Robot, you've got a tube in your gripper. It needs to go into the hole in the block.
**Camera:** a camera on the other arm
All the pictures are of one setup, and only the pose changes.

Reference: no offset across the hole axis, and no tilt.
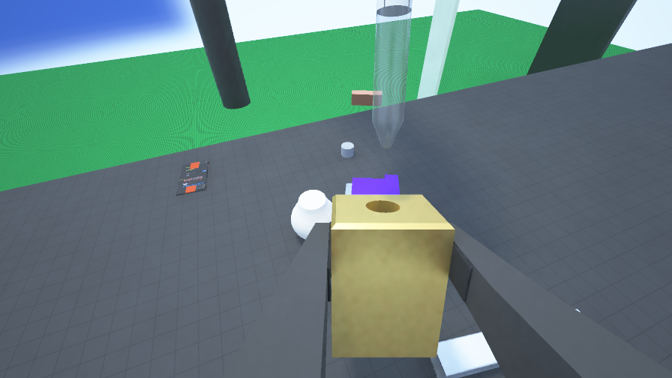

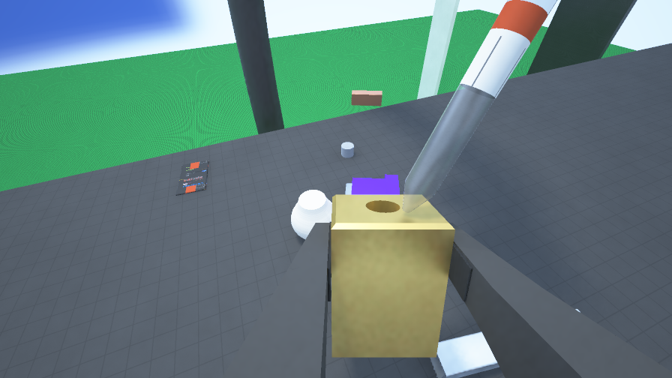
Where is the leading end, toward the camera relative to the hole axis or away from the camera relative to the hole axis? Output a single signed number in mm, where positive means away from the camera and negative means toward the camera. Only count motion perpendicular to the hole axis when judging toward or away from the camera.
-9
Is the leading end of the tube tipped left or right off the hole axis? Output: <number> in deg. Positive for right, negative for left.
-23.6
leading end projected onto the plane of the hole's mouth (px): (405, 215)
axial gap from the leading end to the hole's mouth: 2 mm

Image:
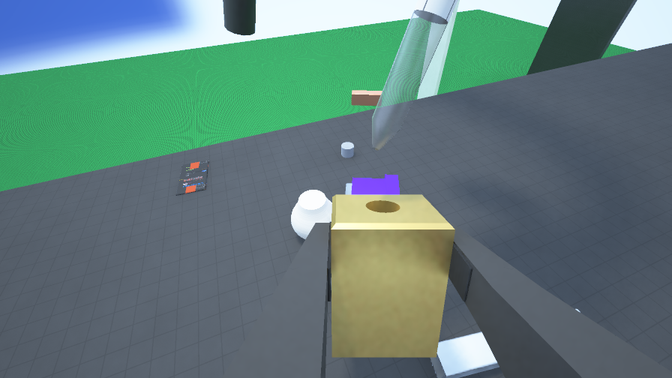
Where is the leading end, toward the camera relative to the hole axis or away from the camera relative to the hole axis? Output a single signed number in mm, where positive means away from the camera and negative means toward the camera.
+1
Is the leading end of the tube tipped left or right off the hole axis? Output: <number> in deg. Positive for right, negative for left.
-19.8
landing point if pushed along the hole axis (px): (373, 205)
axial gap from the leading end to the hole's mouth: 27 mm

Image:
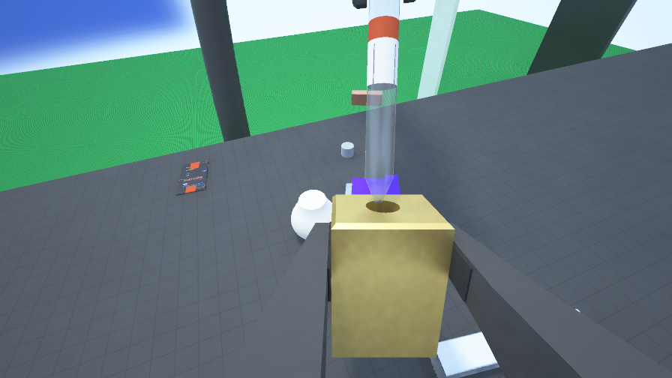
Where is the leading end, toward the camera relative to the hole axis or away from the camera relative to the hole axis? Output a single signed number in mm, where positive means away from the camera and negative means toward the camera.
0
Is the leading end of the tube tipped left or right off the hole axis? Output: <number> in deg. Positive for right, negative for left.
+1.2
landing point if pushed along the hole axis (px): (378, 205)
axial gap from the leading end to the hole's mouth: 2 mm

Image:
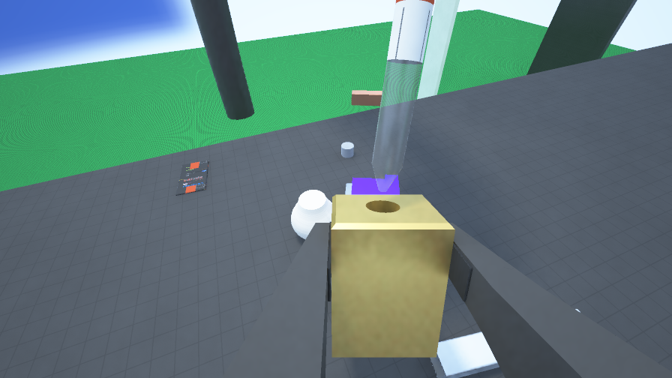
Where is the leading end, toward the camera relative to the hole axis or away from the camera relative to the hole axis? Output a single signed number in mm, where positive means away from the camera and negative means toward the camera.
-4
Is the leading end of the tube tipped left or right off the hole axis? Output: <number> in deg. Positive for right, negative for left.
-6.1
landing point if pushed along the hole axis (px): (381, 209)
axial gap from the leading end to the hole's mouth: 9 mm

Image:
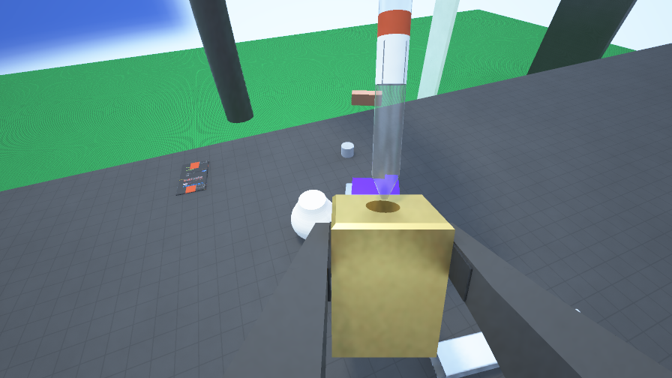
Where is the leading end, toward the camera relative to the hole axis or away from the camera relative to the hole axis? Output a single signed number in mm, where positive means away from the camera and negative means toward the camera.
+7
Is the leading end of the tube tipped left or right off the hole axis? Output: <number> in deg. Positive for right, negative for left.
0.0
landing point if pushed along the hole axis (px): (383, 201)
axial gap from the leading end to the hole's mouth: 2 mm

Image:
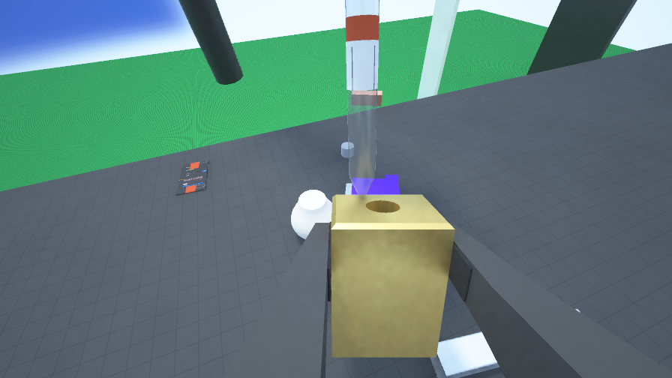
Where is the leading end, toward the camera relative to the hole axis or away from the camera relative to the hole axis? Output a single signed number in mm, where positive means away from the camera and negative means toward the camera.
+12
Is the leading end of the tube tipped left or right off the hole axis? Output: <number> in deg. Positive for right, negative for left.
+1.2
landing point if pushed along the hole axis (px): (362, 196)
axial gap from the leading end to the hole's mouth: 0 mm

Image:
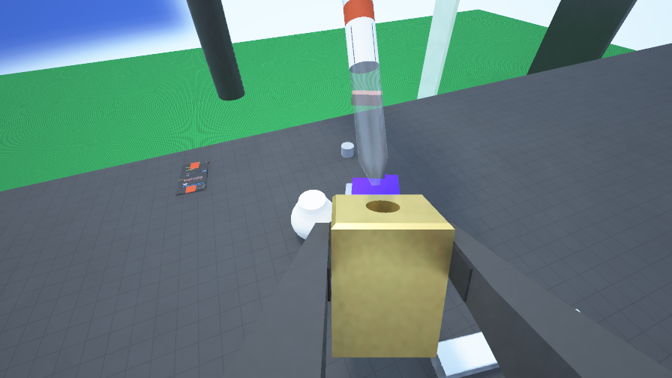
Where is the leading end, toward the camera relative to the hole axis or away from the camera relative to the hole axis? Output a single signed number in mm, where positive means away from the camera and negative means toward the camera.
-3
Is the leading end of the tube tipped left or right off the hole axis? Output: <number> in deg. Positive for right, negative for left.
+8.5
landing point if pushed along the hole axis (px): (374, 208)
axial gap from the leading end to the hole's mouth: 11 mm
